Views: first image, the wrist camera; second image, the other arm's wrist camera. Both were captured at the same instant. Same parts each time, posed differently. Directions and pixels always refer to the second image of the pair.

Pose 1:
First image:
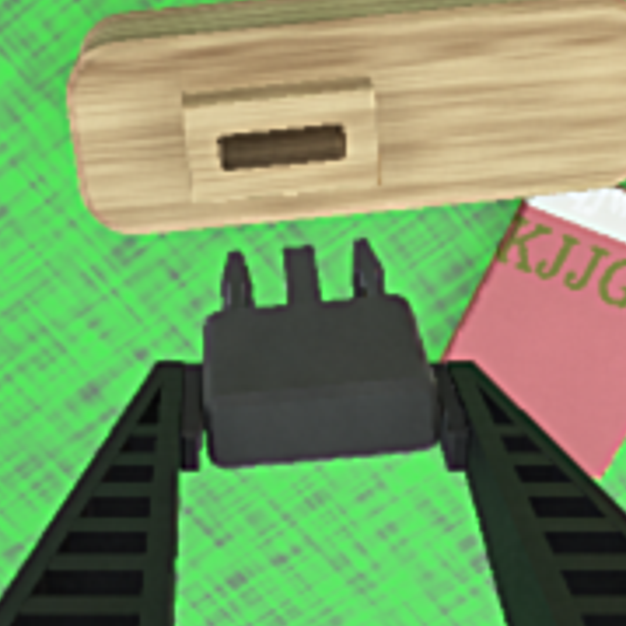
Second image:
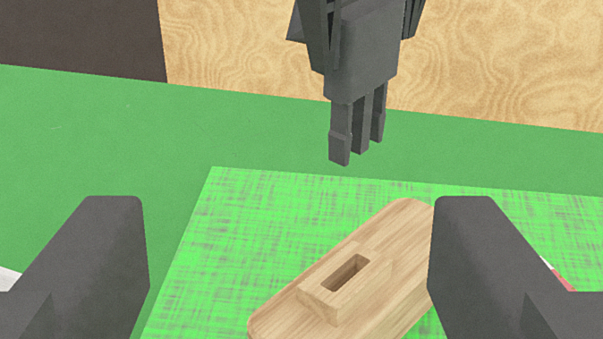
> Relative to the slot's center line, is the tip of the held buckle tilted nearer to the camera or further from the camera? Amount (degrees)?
0 degrees

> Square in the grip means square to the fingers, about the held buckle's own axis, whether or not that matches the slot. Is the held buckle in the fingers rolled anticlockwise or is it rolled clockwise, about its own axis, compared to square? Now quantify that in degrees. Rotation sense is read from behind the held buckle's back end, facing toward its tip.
6 degrees anticlockwise

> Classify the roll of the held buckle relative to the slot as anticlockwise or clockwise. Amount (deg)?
0 degrees

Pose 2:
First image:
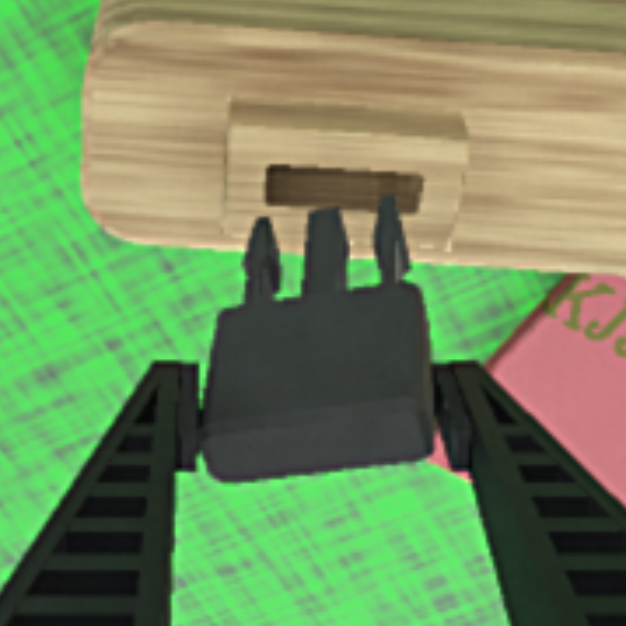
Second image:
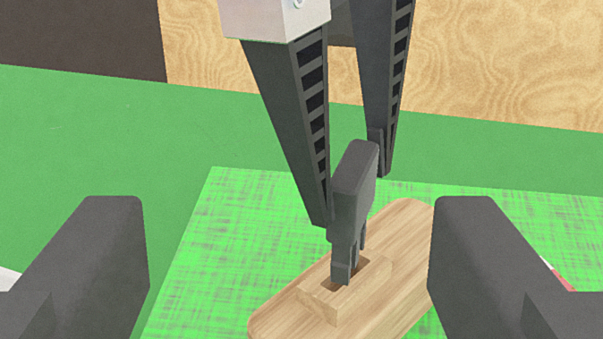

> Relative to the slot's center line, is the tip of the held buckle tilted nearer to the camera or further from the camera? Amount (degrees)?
6 degrees further

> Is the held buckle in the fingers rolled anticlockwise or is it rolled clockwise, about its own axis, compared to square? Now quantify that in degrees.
15 degrees anticlockwise

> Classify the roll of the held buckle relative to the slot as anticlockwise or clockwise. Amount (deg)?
19 degrees anticlockwise

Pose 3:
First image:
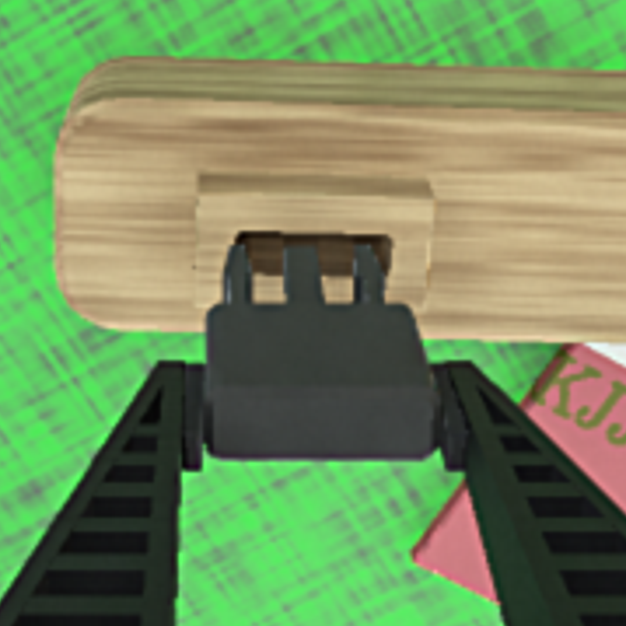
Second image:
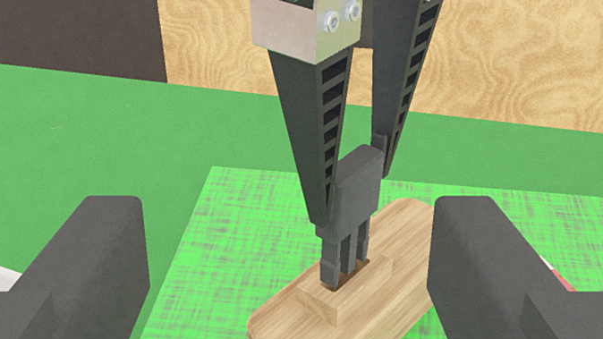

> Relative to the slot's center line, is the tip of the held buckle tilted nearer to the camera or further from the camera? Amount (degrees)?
0 degrees

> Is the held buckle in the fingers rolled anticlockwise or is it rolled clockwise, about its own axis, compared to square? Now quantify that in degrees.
0 degrees

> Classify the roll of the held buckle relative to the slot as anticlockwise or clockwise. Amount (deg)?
2 degrees anticlockwise

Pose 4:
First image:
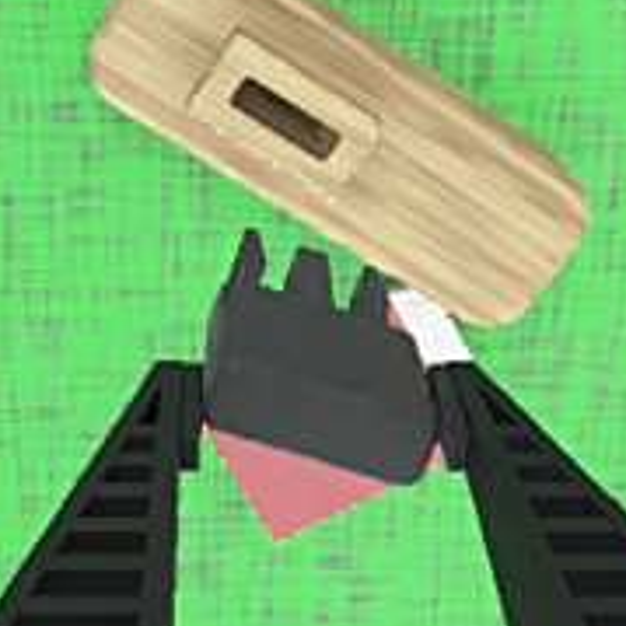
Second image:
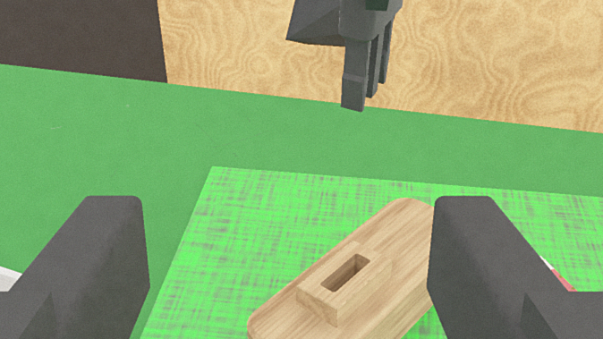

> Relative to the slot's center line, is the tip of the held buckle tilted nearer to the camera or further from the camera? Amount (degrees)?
2 degrees further

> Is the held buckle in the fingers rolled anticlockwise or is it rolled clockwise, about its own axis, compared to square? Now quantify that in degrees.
19 degrees clockwise

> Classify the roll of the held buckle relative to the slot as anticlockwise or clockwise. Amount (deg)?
14 degrees anticlockwise

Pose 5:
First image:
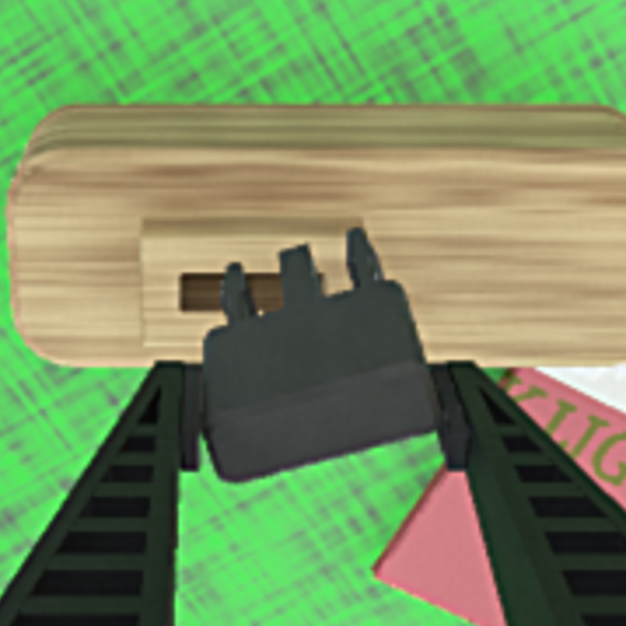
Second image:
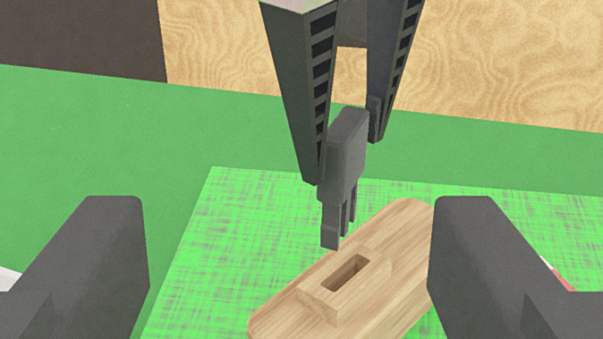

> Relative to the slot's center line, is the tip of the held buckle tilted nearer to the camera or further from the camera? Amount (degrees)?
0 degrees

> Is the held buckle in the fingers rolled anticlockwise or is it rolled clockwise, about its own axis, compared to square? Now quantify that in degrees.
17 degrees anticlockwise

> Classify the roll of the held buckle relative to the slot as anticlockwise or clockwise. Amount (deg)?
17 degrees anticlockwise

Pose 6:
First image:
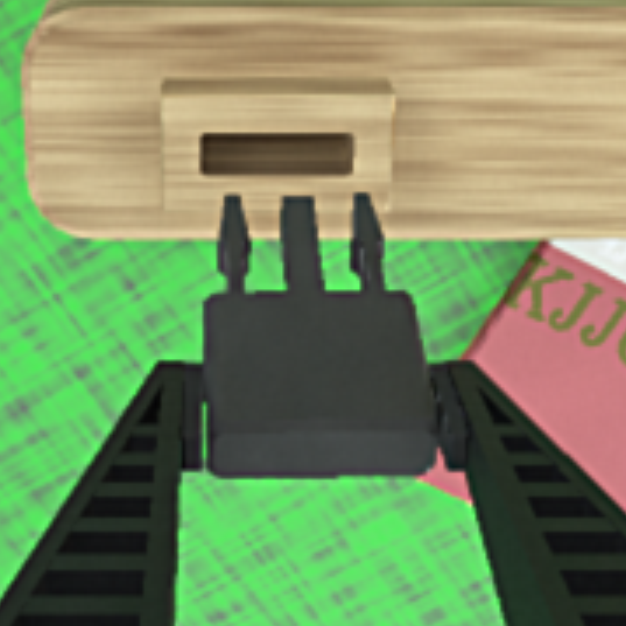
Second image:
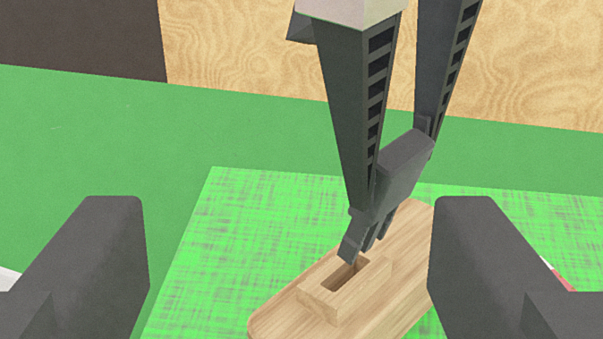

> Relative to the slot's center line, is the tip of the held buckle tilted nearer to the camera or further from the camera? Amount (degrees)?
7 degrees further

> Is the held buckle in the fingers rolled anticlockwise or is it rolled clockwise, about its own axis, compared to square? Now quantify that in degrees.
0 degrees

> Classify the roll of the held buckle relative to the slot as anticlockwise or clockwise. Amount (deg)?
0 degrees
